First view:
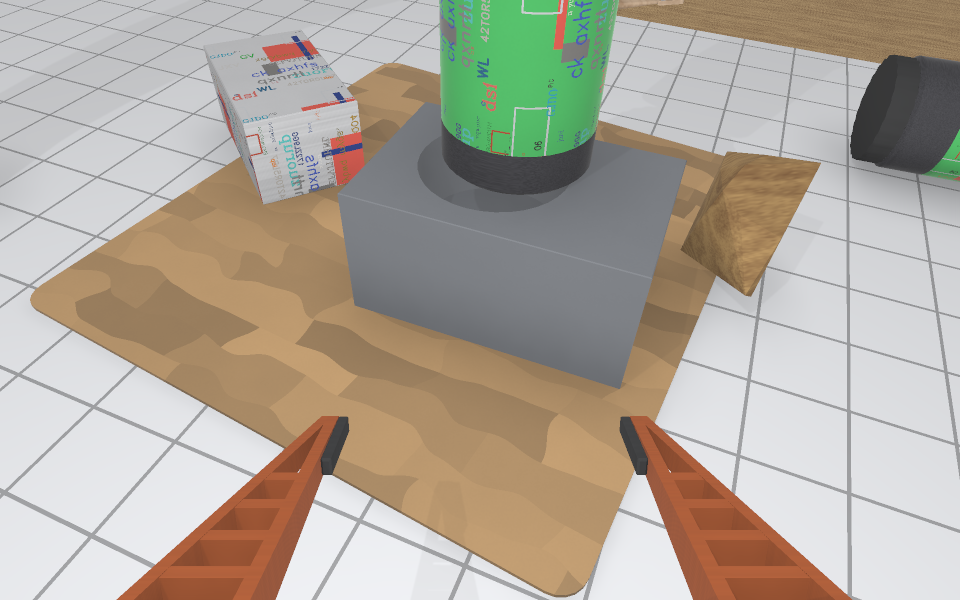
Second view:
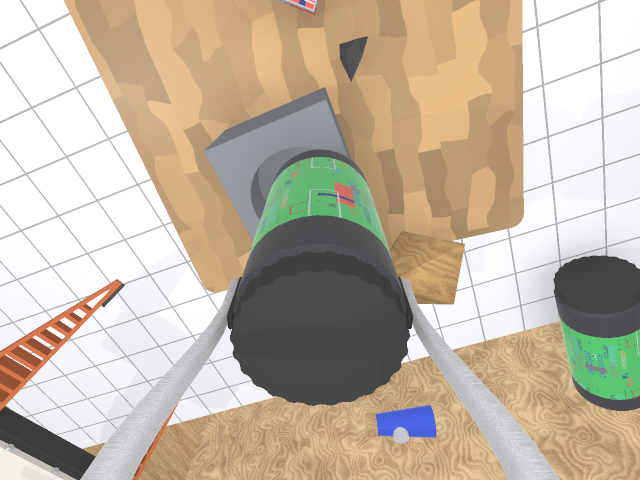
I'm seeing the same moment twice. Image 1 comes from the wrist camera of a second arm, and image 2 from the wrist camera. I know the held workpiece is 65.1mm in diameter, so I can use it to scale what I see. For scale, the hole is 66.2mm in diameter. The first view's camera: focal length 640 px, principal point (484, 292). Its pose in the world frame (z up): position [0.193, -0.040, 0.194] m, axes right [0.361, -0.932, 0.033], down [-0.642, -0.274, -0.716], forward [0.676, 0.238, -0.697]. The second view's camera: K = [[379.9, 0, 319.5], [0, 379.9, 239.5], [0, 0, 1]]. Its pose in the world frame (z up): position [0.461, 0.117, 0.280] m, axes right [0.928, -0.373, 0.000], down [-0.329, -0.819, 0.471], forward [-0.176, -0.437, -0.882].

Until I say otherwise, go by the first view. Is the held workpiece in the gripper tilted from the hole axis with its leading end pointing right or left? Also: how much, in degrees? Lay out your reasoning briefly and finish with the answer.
Leading end at (516, 153)
50 mm back along its center line: (524, 40)
If it were straight, that would be at (524, 40)
The difference has a component of 0.0 px left
At about 2.61 px/mm, that's 0.0 / 2.61 = 0.0 mm
Its tail end leans asin(0.0 / 50) = 0° that way
=> 0°
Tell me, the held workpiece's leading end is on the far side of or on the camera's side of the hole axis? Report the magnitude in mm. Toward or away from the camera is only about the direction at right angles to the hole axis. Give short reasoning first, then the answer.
The first view: leading end at (516, 153), hole at (495, 165)
The second view: leading end at (319, 197), hole at (300, 196)
Let g be the gap along the axis, d the offset away from the first view's camera, and s the offset to the right in the first view
s ≈ 8.6 mm
In the first view it looks 5.3 mm out along the axis: 0.84 g + 0.54 d - 0.01 s = 5.3
In the second view it looks -1.3 mm out along the axis: 0.37 g - 0.69 d + 0.63 s = -1.3
Solving: g = 0.1 mm, d = 9.8 mm
=> far side, 9.8 mm
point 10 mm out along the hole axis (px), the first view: (496, 144)
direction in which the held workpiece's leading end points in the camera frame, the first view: [-0.03, 0.72, 0.70]
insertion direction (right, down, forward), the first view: [-0.03, 0.72, 0.70]
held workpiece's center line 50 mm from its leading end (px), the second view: (319, 230)
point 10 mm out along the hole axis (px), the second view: (299, 202)
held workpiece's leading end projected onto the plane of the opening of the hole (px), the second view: (319, 197)
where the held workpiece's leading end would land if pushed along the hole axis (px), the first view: (516, 153)
